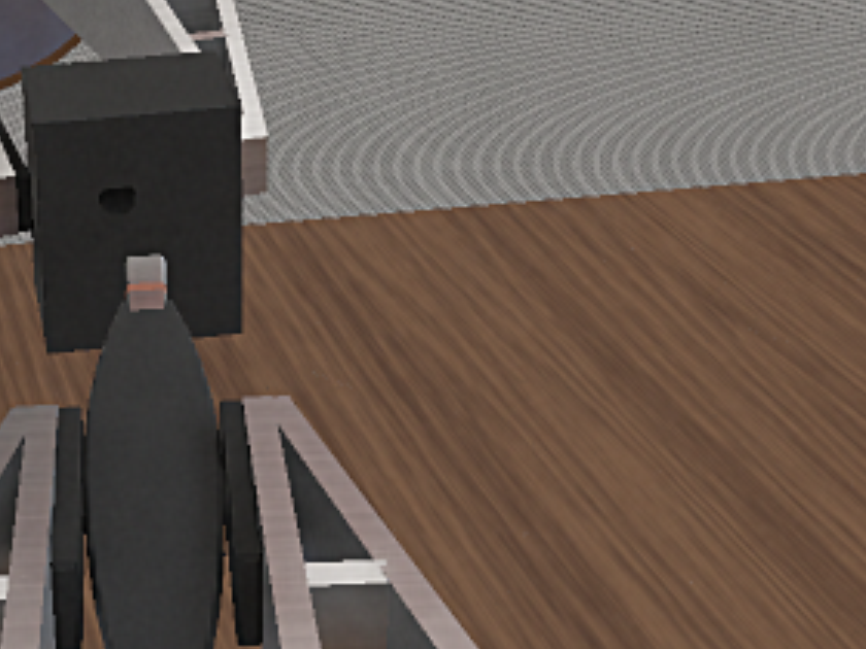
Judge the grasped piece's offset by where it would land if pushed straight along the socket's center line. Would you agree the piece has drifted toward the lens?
Yes

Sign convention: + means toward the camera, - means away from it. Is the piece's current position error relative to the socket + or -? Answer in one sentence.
The error is +.

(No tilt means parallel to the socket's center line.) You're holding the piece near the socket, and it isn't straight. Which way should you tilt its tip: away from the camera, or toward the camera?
toward

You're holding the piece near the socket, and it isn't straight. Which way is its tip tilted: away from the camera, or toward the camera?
away

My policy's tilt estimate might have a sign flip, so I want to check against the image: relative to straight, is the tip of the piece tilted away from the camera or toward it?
The tip is tilted away from the camera.

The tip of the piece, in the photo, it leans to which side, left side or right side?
right

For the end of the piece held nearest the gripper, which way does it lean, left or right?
left
